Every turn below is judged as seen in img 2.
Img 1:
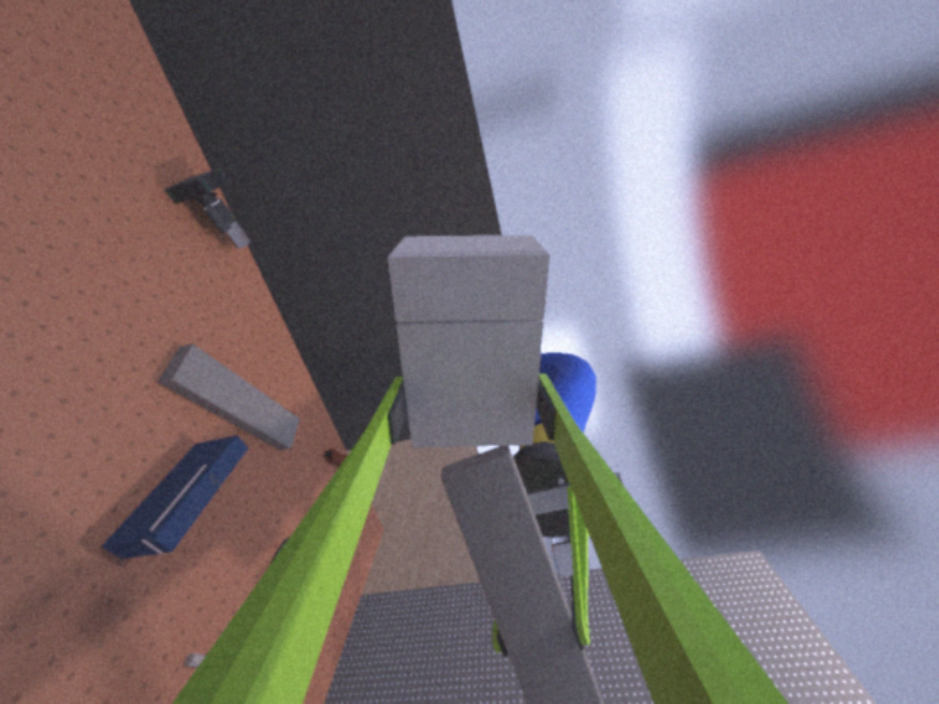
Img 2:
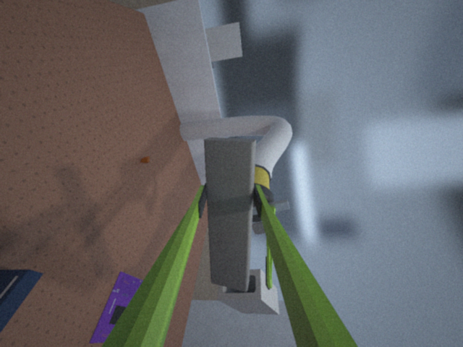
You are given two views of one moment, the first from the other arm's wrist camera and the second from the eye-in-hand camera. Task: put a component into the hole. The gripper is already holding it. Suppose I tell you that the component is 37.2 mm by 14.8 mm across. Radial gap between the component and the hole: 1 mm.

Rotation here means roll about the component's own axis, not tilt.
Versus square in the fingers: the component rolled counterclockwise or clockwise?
Clockwise
